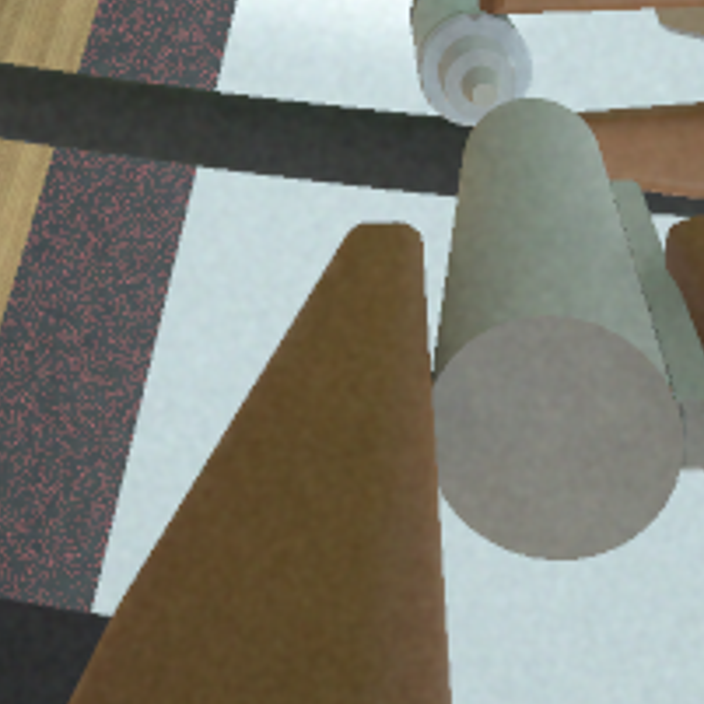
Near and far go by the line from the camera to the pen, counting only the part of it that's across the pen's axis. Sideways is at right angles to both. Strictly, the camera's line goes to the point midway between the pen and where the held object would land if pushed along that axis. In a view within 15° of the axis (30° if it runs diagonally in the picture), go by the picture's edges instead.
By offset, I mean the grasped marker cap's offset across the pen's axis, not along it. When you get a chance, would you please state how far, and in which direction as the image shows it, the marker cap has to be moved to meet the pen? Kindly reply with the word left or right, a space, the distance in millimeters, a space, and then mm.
left 2.0 mm
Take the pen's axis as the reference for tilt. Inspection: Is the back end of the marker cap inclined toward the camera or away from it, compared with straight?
The back end is inclined 3° toward the camera.
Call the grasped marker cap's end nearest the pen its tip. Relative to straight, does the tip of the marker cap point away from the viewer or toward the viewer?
away
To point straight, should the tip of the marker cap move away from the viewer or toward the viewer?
toward
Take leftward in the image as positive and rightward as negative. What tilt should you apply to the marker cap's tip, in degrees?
6°
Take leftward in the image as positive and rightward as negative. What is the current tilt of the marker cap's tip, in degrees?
-6°
